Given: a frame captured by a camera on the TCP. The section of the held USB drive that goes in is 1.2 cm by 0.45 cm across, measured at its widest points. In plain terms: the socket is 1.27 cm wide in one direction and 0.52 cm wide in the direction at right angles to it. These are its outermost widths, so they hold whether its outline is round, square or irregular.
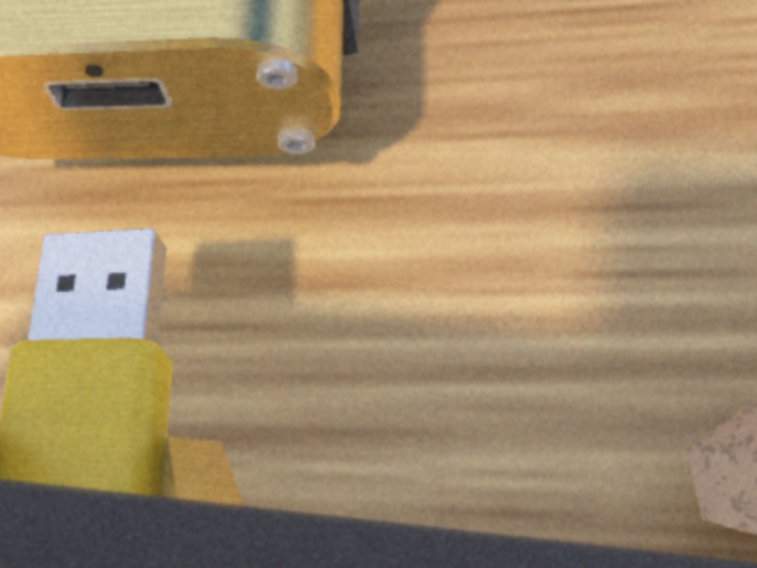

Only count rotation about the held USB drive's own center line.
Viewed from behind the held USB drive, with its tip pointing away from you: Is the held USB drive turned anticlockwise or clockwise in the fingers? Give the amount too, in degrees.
anticlockwise, 22°
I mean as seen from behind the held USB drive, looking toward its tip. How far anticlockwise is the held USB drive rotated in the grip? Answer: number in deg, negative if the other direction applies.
22
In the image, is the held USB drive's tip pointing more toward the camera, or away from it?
away
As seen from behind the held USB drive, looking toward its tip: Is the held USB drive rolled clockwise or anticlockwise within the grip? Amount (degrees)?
anticlockwise, 22°
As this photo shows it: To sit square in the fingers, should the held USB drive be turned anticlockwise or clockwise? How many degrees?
clockwise, 22°
